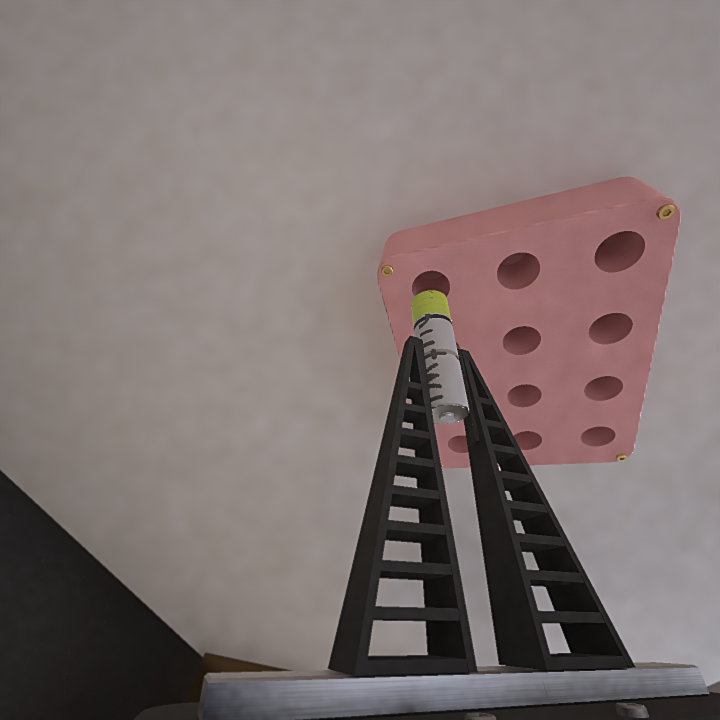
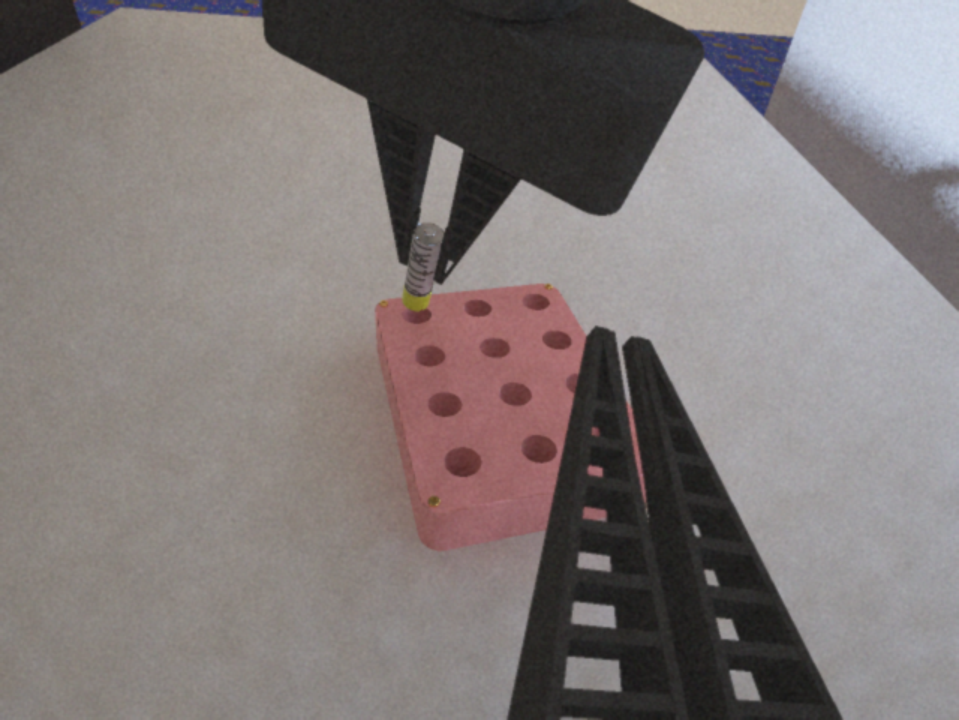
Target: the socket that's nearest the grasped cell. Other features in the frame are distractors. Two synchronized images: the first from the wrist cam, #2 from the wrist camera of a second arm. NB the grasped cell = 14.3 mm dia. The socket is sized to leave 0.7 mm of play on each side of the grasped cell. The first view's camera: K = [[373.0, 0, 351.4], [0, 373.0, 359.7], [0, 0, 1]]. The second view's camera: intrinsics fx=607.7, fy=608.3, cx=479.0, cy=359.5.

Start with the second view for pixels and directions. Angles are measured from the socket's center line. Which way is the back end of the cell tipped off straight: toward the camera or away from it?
The back end is tipped toward the camera.
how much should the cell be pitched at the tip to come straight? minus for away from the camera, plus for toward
+16°
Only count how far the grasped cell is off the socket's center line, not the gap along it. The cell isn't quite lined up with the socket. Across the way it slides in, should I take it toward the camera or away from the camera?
away
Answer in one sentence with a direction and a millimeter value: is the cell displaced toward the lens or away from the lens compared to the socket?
It is displaced 1.2 mm toward the lens.
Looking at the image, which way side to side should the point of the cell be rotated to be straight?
Right
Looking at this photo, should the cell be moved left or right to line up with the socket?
It should be moved right.
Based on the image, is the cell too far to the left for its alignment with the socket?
Yes
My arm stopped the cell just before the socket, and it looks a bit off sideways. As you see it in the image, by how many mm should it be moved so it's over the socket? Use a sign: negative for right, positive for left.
-0.7 mm
